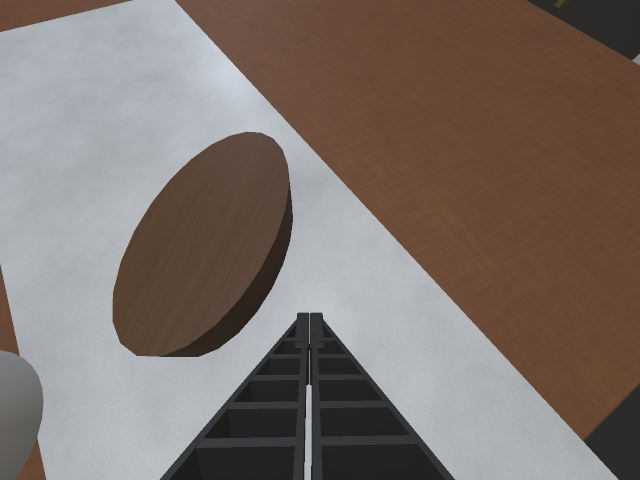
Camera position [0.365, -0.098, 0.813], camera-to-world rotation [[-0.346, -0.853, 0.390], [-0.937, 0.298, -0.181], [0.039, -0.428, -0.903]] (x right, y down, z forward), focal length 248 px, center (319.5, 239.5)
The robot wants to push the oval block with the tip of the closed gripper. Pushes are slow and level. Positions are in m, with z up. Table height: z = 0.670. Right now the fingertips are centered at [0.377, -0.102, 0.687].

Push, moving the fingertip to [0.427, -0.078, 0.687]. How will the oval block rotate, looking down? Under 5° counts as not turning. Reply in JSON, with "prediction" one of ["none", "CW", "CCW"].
{"prediction": "none"}

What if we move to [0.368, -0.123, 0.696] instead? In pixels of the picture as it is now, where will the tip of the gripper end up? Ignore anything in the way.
[359, 329]
